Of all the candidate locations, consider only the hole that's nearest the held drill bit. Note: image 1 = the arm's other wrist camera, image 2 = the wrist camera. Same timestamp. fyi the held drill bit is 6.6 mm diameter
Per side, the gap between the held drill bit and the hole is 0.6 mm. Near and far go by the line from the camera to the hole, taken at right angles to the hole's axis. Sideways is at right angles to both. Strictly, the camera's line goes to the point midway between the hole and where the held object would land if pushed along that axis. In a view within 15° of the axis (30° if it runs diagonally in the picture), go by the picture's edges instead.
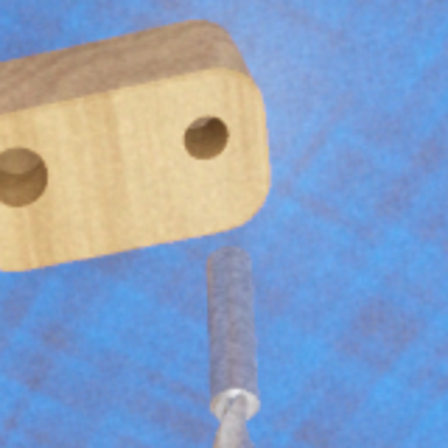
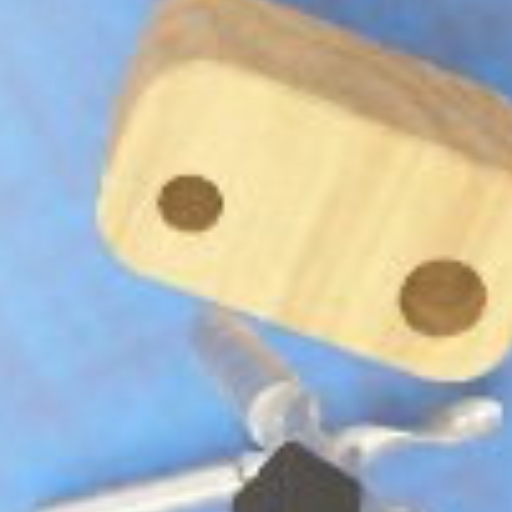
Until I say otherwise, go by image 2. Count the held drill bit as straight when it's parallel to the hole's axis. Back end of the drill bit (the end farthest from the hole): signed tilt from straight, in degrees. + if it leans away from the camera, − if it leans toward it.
-12°

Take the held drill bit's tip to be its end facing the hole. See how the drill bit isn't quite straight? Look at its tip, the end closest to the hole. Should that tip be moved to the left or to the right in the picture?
Right

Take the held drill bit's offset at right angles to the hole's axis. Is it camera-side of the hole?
Yes.

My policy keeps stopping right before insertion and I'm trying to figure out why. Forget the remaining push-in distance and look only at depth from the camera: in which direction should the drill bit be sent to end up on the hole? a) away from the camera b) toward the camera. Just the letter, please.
a

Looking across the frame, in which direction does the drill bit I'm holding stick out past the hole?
To the right.

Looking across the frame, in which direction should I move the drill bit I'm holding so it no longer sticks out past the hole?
To the left.
